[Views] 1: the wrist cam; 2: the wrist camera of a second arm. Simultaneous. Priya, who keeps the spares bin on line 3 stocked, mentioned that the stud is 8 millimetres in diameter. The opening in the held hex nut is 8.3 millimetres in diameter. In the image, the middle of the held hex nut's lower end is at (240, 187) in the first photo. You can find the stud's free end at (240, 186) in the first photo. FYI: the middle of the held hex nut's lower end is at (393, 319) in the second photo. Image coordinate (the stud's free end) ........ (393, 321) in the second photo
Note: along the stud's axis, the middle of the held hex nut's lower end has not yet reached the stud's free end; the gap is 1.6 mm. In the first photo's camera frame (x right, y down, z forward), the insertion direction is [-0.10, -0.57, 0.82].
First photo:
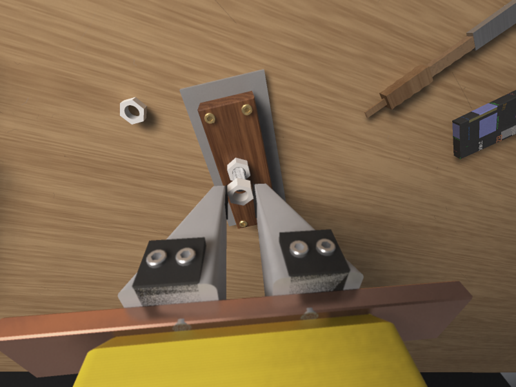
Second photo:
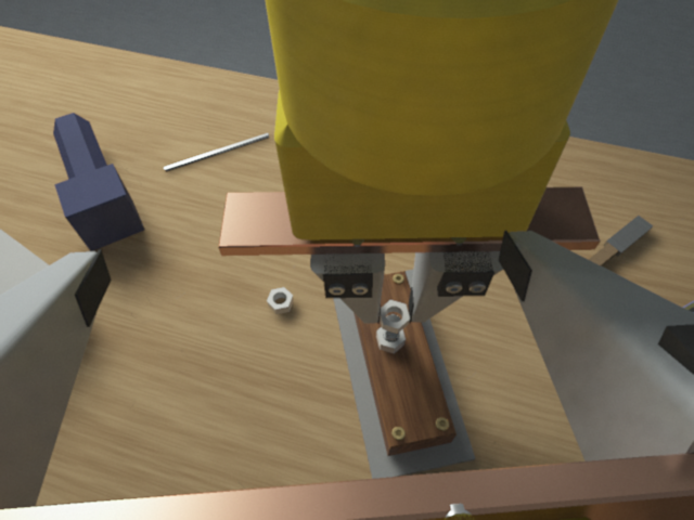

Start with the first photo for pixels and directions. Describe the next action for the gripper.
Tilt the held hex nut's rear end 5° closer to the camera, pivoting on its leading end. Then guide it straight on.
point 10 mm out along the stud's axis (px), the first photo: (240, 196)
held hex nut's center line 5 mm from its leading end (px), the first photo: (240, 193)
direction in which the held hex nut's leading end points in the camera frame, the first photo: [-0.08, -0.63, 0.77]
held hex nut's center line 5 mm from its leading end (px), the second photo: (394, 315)
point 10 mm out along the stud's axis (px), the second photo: (394, 311)
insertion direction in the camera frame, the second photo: [0.00, 0.55, 0.83]
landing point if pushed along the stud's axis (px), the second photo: (393, 321)
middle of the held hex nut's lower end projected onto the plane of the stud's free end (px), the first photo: (240, 186)
